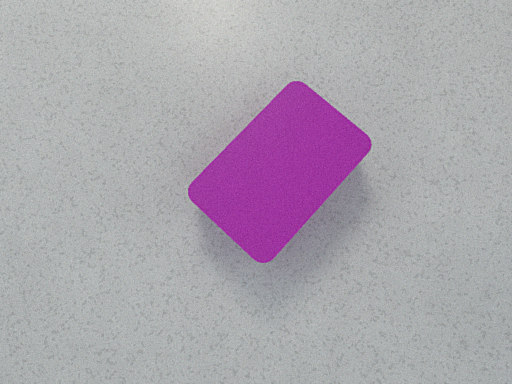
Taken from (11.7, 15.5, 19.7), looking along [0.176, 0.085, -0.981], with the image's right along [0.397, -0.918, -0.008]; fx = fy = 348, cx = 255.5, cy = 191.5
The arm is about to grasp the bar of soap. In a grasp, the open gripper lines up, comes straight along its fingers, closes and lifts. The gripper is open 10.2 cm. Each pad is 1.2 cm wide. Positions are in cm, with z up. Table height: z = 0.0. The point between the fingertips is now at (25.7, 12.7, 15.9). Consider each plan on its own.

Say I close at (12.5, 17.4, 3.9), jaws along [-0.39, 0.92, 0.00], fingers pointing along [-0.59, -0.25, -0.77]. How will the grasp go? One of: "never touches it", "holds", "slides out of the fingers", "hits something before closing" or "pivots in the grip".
never touches it

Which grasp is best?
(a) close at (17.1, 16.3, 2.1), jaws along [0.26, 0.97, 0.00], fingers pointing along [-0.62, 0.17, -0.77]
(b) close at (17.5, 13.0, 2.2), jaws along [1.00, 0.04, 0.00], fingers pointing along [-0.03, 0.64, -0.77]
(a)

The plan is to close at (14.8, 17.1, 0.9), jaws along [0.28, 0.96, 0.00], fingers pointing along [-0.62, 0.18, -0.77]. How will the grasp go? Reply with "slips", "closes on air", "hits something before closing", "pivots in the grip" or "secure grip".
secure grip

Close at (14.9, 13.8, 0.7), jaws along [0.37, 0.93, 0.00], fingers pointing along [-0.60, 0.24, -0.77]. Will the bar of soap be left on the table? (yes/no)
yes
